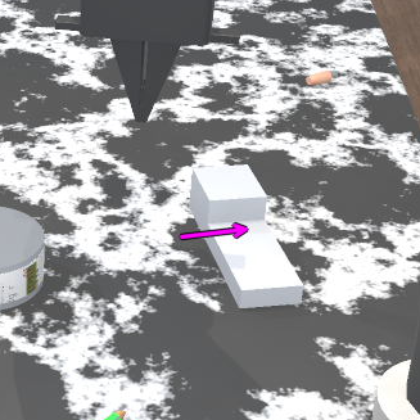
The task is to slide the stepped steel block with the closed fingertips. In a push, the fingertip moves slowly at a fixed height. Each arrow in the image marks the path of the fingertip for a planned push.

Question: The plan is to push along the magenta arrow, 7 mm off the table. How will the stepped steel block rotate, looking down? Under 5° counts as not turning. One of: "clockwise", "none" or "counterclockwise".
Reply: clockwise
